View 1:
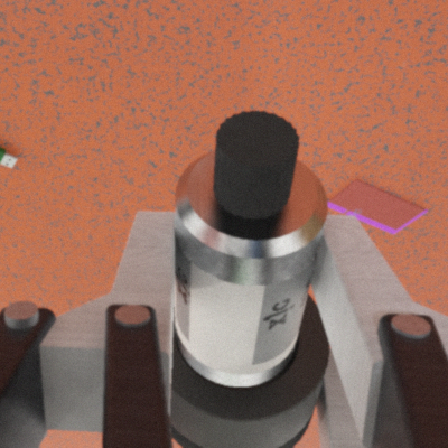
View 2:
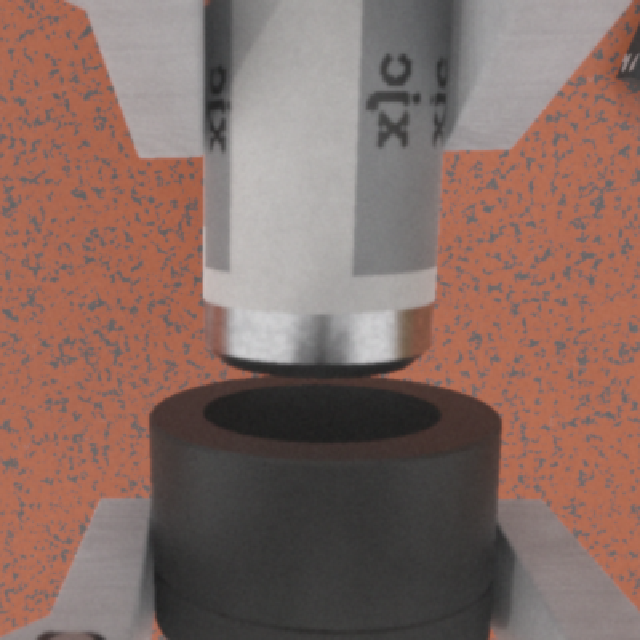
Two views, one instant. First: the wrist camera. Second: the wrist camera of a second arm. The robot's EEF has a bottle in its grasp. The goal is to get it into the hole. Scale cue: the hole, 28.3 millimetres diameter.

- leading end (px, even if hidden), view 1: x=233, y=335
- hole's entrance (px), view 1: x=236, y=332
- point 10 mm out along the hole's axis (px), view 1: x=238, y=308
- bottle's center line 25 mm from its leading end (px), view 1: x=241, y=268
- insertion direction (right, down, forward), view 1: [0.09, 0.69, 0.72]
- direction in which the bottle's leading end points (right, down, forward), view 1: [0.07, 0.69, 0.72]
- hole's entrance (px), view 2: x=319, y=410
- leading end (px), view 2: x=314, y=358
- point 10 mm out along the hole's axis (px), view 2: x=320, y=329
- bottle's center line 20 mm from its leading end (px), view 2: x=319, y=180
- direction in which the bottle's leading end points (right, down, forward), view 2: [0.02, 0.97, 0.24]
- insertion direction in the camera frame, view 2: [0.04, 0.97, 0.24]
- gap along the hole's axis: 8 mm
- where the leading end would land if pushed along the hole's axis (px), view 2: x=314, y=421
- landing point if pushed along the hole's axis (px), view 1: x=232, y=352
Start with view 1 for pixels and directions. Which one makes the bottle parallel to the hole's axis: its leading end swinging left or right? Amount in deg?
1° right
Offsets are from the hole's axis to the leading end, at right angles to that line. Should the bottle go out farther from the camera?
Yes
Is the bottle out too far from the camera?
No
